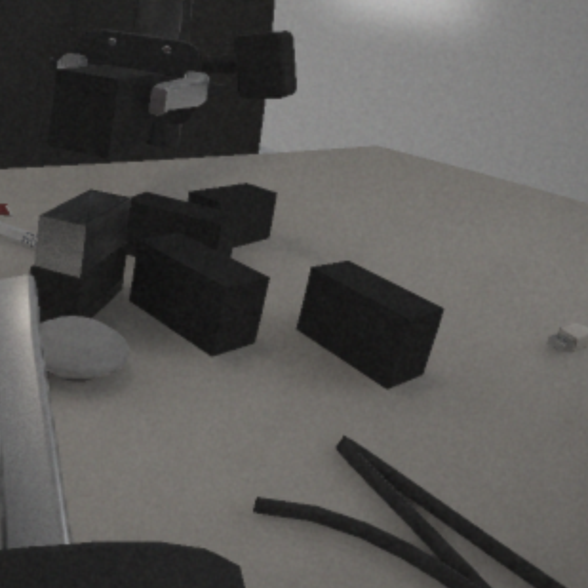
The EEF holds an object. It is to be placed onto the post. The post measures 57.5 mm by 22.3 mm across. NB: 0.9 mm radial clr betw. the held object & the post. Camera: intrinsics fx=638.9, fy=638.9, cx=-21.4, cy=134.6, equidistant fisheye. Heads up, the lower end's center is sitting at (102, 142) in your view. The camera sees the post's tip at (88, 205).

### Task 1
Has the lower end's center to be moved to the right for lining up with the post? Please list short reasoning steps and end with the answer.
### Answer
Lower end at (102, 142), post at (88, 205)
Gap along the axis ≈ 29.2 mm
Pushed straight on, it lands at (96, 202)
Its miss has a component of 7.7 px to the right
Scale that way ≈ 2.11 px/mm
Offset = 7.7 / 2.11 = 3.6 mm
=> No
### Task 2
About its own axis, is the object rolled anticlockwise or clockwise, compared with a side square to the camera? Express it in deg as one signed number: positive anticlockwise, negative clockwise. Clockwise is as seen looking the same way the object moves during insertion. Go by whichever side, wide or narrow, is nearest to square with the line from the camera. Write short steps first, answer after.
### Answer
Across its lower end, its midline runs from (75, 136) to (131, 148)
Square to the camera, that would run from (73, 137) to (132, 146)
So it's rolled about 19° clockwise
=> -19
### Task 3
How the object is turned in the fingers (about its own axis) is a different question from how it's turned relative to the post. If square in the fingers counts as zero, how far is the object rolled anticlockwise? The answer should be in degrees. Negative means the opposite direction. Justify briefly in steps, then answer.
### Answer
Across its lower end, its midline runs from (75, 136) to (131, 148)
Square in the fingers, that would run from (73, 137) to (132, 147)
So it's rolled about 12° clockwise
=> -12
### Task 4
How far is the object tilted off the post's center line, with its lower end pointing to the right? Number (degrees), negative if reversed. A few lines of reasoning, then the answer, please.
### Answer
Lower end at (102, 142)
30 mm back along its center line: (111, 78)
If it were straight, that would be at (108, 78)
The difference has a component of 2.9 px to the right
At about 2.16 px/mm, that's 2.9 / 2.16 = 1.3 mm
Its back end leans asin(1.3 / 30) = 2° that way, so its lower end points to the left
=> -2
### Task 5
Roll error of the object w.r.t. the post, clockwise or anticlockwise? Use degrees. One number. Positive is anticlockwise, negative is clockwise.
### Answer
+1
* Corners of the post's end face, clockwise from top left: (39, 215), (90, 189), (131, 197), (86, 226)
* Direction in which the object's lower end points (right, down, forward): [-0.10, 0.97, 0.21]
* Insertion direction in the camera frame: [-0.06, 0.98, 0.19]
